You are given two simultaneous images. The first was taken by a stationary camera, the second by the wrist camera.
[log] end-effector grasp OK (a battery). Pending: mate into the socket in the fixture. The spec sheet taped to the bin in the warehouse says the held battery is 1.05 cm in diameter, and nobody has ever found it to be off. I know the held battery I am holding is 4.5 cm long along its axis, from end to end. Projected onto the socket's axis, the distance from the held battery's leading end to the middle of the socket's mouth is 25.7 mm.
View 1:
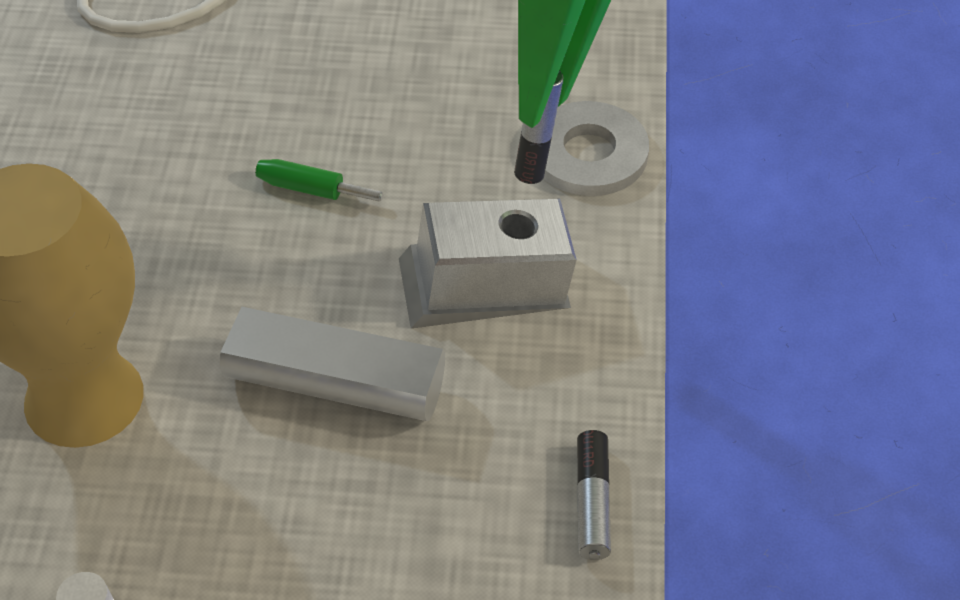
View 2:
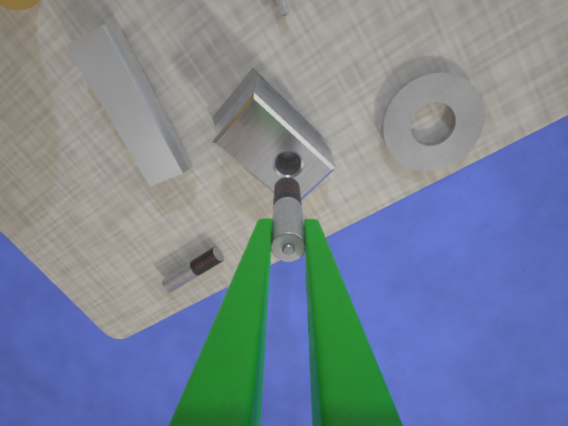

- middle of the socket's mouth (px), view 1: (518, 224)
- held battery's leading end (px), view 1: (529, 174)
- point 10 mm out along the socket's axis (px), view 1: (522, 205)
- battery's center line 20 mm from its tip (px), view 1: (537, 130)
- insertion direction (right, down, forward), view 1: [-0.13, 0.64, 0.76]
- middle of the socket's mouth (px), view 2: (288, 164)
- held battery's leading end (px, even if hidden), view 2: (287, 188)
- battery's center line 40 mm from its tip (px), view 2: (288, 241)
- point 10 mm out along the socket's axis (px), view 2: (288, 172)
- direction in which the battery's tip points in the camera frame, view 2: [0.00, -0.48, 0.88]
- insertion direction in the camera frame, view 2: [0.01, -0.51, 0.86]
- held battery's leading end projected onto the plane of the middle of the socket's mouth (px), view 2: (287, 164)
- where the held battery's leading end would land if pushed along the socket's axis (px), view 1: (518, 225)

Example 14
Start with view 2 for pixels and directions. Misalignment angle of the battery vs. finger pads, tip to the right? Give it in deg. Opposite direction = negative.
-1

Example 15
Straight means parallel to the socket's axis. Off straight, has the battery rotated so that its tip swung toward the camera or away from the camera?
Away from the camera

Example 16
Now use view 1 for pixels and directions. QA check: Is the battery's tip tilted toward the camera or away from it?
The tip is tilted 2° toward the camera.

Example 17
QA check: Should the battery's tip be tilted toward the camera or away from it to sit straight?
The tip should be tilted 2° away from the camera.
